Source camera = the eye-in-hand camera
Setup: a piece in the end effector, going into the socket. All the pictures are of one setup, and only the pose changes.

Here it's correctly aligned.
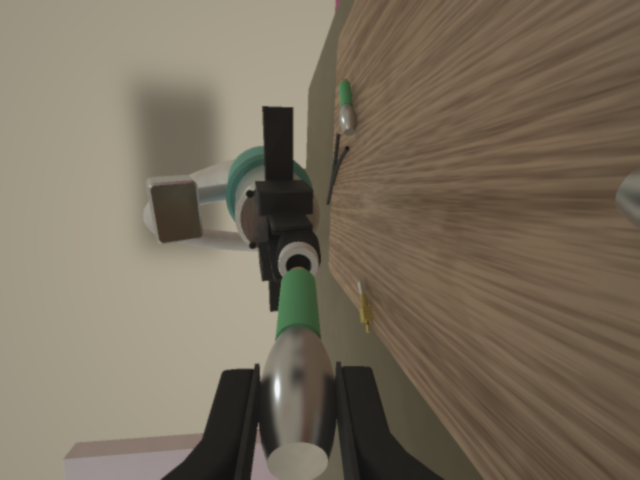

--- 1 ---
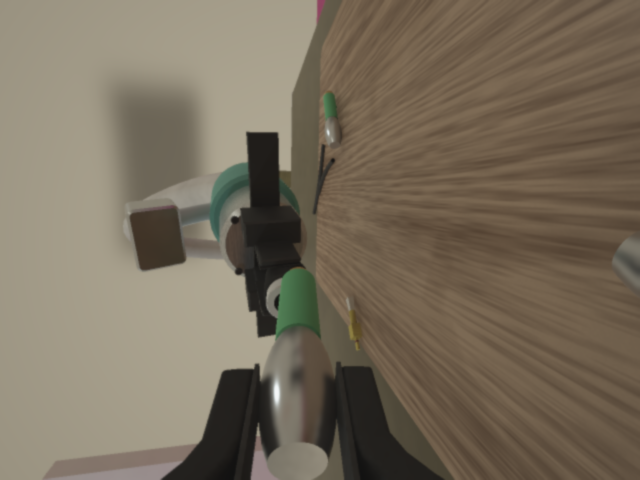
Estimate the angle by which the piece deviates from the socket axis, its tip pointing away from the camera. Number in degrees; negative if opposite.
0.0
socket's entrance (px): (287, 302)
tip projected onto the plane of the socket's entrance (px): (298, 276)
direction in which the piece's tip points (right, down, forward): [-0.06, -0.37, 0.93]

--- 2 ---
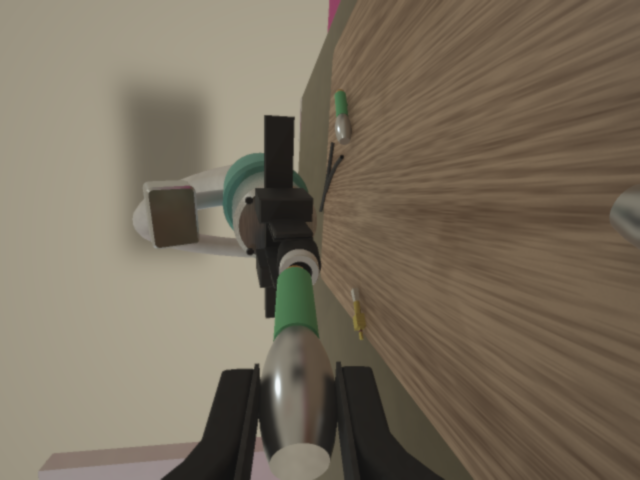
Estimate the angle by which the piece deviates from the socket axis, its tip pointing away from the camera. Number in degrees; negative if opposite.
-1.9
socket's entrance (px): (299, 273)
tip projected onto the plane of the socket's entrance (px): (294, 264)
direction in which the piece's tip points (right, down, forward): [-0.09, -0.39, 0.92]

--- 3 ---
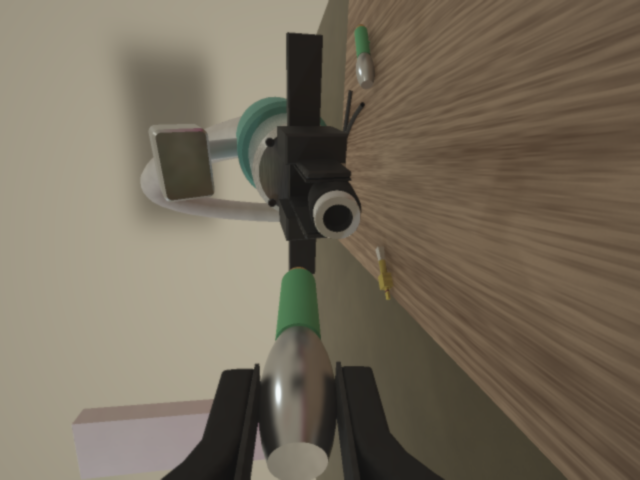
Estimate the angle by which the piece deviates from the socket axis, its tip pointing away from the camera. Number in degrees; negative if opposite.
+4.9
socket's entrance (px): (337, 218)
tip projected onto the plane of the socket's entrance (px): (298, 276)
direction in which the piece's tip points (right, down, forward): [-0.06, -0.37, 0.93]

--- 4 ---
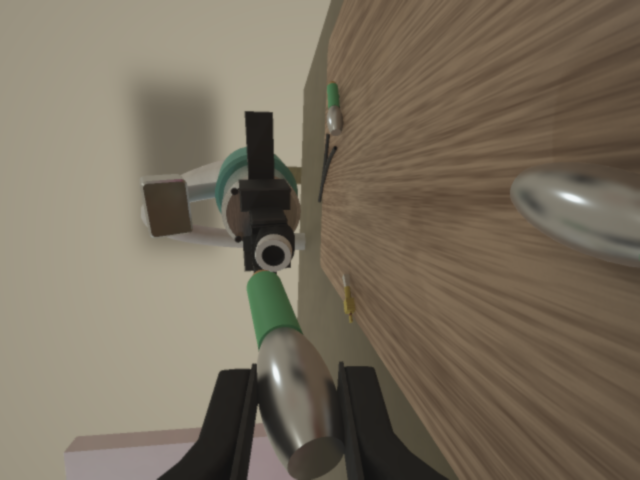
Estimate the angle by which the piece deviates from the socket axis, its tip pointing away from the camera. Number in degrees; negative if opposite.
+3.6
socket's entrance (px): (273, 255)
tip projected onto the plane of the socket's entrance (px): (268, 250)
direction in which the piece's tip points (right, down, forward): [-0.31, -0.36, 0.88]

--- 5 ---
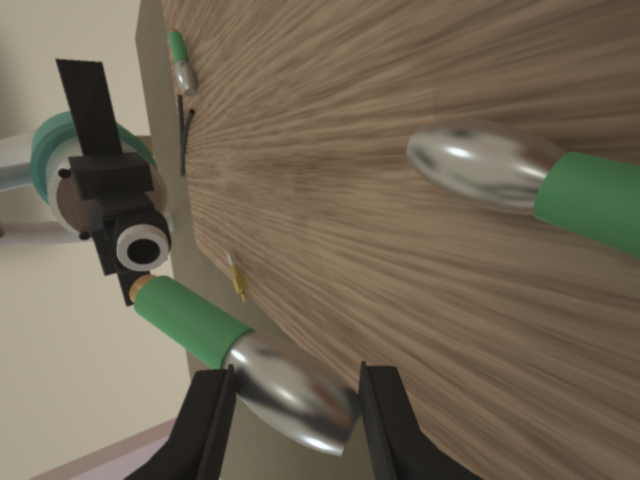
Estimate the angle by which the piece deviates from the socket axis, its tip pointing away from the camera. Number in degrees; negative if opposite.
-3.1
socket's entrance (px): (144, 251)
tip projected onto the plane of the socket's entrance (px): (142, 245)
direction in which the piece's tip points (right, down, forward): [-0.85, -0.37, 0.37]

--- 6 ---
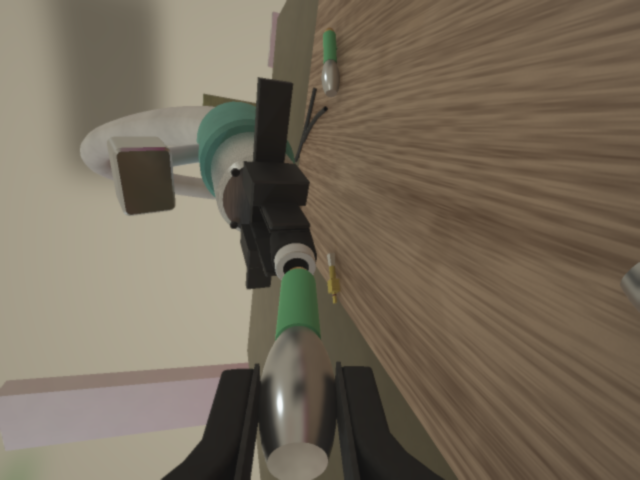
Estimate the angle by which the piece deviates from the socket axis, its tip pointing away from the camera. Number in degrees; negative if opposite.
+11.8
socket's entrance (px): (296, 268)
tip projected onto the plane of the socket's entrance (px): (296, 265)
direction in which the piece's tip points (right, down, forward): [-0.06, -0.37, 0.93]

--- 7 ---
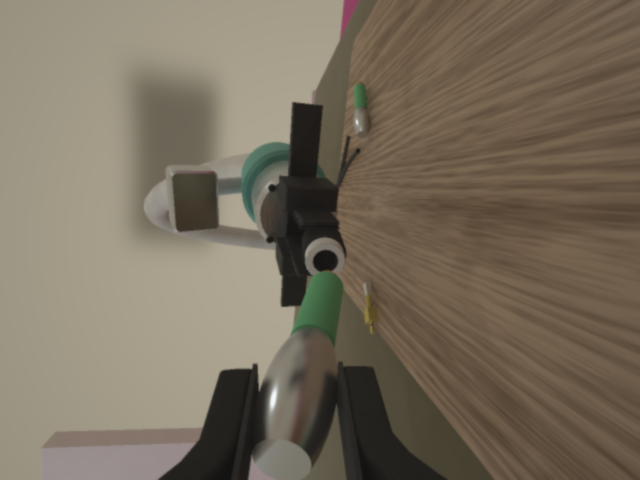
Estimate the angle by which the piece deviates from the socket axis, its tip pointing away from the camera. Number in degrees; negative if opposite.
+3.3
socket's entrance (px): (325, 261)
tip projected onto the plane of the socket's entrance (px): (325, 266)
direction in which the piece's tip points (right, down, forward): [0.15, -0.35, 0.93]
